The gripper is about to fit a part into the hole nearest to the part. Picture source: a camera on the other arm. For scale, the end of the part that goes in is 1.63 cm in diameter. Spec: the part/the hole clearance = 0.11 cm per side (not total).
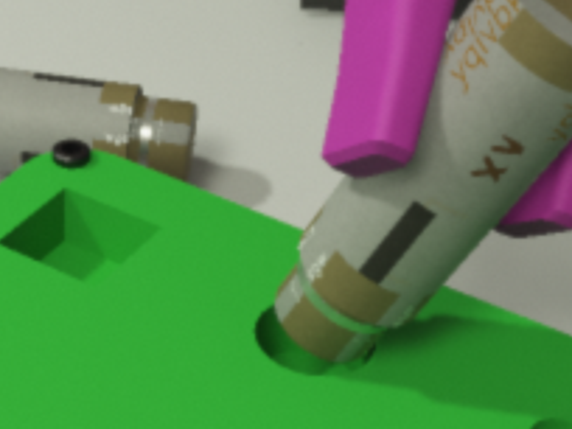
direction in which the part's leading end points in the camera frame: [-0.41, 0.59, 0.69]
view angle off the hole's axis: 51°
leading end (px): (320, 321)
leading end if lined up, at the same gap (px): (318, 317)
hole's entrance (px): (315, 335)
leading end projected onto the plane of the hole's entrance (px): (317, 340)
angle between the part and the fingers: 50°
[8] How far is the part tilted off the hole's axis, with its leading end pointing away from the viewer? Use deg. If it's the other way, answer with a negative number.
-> 1
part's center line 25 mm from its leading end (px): (413, 206)
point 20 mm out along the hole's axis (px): (334, 228)
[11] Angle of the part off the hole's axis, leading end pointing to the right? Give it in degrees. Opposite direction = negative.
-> -23
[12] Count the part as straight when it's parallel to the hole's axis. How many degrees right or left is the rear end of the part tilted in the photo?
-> 23° right.
